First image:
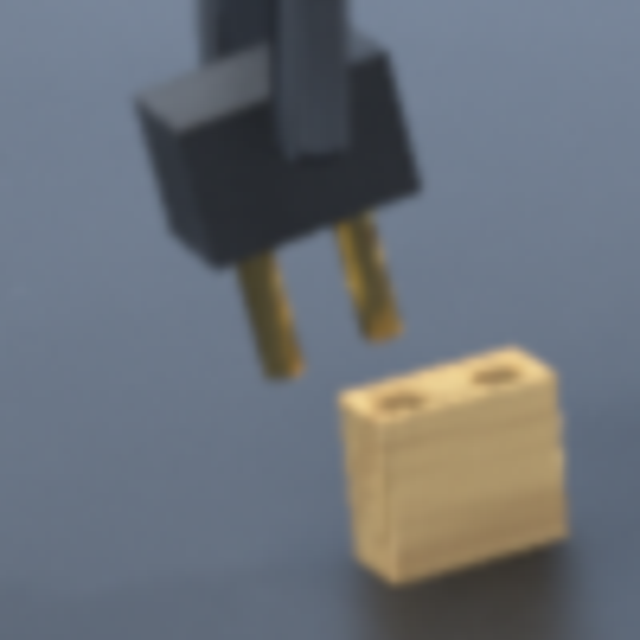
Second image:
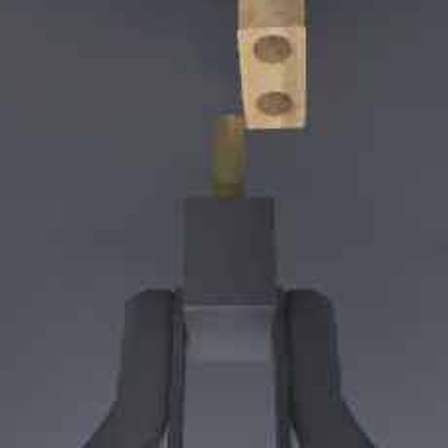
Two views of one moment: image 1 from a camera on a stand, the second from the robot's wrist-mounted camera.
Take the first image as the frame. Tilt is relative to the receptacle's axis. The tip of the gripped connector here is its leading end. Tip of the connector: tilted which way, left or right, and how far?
8.1° to the right

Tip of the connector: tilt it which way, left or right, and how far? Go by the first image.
8.1° to the left

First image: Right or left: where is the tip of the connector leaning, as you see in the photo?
right

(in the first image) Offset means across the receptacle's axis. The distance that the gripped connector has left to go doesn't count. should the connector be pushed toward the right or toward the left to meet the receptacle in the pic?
toward the right

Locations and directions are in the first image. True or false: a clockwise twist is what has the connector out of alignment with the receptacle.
True

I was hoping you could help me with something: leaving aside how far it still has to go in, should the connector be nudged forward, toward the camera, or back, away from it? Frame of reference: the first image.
forward

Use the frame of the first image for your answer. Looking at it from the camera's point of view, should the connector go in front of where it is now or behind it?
front

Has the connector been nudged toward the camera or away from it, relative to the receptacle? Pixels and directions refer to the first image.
Away from it

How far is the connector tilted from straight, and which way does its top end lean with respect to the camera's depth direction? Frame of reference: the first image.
4.4 degrees, top end toward the camera

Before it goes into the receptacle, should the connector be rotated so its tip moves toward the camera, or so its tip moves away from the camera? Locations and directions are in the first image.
It should be rotated so its tip moves toward the camera.
